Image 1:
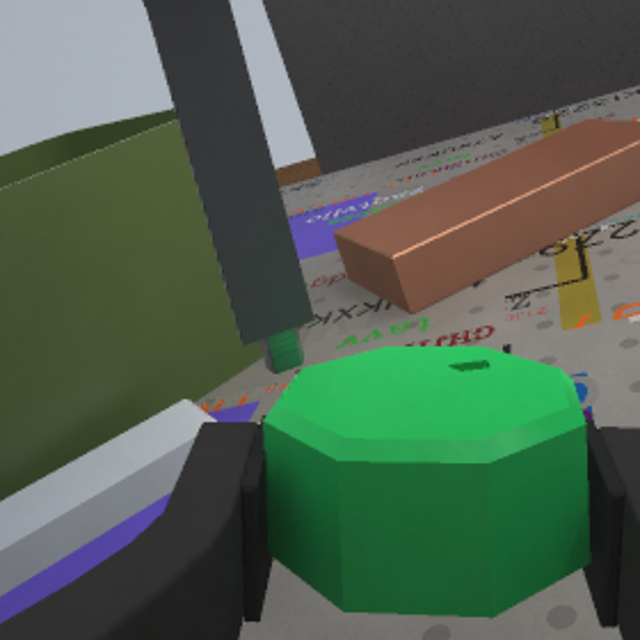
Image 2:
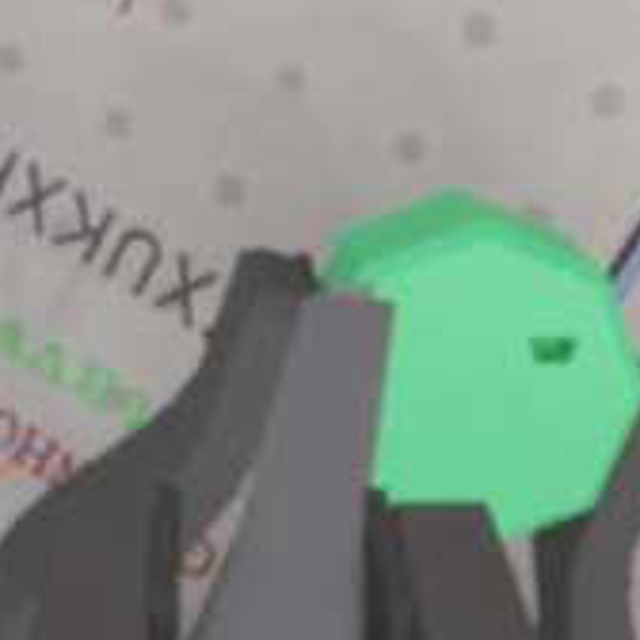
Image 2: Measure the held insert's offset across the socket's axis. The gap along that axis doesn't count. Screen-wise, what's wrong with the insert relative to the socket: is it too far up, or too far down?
It's too far up on the screen.
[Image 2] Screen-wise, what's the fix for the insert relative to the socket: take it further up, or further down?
Take it further down on the screen.
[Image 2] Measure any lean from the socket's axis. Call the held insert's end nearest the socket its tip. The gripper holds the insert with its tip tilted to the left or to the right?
The tip is tilted to the right.
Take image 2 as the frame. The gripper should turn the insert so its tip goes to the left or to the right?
So the tip goes to the left.
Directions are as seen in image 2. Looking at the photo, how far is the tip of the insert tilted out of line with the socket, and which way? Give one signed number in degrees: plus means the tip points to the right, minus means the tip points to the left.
13.4°
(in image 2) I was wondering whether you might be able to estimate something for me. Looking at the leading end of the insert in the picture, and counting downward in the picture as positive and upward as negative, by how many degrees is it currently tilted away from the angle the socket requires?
-4.5°
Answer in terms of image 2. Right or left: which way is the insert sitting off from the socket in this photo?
left
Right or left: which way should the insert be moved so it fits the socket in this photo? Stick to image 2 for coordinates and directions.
right
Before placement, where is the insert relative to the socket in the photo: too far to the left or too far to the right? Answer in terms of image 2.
It's too far to the left.
